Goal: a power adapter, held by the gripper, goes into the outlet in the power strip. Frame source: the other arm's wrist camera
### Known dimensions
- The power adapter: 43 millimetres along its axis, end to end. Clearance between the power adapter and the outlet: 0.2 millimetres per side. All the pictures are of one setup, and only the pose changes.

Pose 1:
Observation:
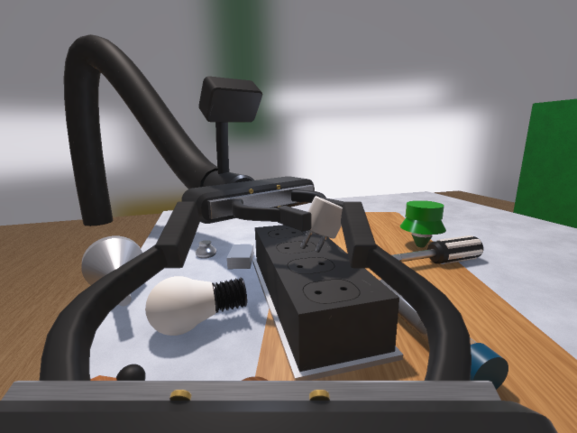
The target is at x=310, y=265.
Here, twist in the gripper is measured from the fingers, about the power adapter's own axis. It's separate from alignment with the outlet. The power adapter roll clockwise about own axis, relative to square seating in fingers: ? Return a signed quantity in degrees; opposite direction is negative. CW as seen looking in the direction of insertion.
+3
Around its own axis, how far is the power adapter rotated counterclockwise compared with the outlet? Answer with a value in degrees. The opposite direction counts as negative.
+24
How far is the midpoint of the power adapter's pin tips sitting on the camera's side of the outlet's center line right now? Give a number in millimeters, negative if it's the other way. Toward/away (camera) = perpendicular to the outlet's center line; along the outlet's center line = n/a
-2.4
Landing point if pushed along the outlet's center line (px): x=309, y=263

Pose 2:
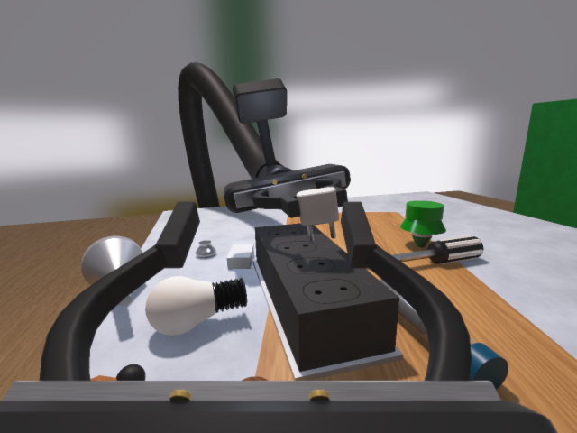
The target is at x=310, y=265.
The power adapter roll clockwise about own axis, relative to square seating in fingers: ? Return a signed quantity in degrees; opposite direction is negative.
+18
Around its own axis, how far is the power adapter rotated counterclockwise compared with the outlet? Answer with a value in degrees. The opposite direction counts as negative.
-19
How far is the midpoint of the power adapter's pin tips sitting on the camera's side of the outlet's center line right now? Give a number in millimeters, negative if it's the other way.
-14.3
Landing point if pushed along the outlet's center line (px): x=322, y=258

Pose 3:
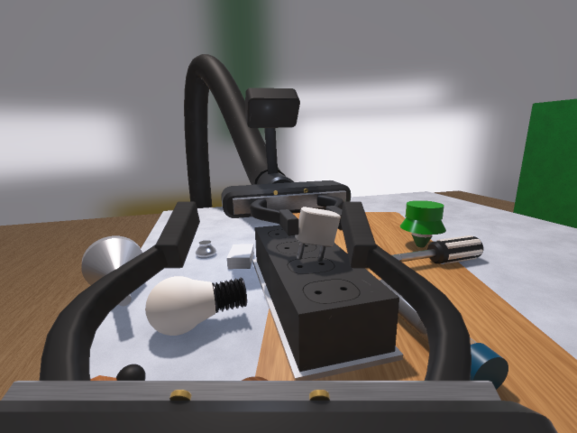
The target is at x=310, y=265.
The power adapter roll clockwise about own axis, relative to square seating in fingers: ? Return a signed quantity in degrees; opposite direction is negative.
0
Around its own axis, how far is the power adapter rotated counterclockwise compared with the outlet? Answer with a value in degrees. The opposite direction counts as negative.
0
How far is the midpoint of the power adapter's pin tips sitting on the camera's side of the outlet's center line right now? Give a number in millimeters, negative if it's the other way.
-4.7
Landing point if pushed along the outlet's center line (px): x=309, y=262

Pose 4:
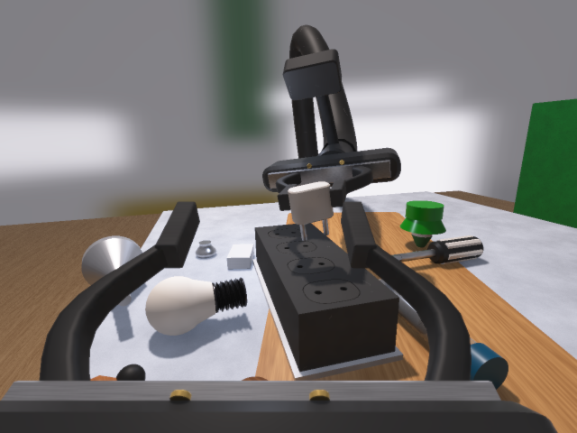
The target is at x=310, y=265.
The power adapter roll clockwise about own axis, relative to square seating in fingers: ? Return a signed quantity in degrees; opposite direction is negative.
-30
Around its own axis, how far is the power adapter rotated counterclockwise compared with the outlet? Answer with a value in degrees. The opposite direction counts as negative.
0
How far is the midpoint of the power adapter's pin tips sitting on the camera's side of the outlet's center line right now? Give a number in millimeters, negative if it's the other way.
-0.7
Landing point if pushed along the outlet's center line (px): x=315, y=264
